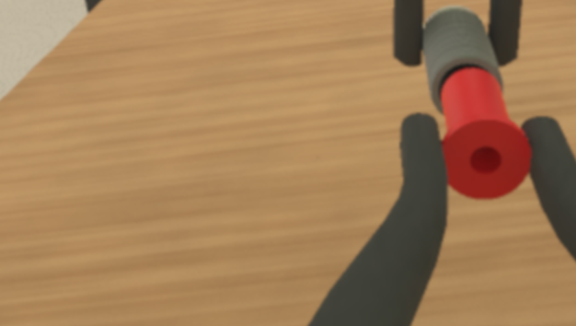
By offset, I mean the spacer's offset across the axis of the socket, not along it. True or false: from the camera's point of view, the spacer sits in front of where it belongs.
True
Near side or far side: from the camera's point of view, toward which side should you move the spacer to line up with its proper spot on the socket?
Far side
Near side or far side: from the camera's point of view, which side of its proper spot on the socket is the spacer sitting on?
Near side
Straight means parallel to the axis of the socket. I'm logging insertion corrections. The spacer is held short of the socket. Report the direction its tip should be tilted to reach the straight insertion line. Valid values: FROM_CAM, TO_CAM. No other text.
FROM_CAM
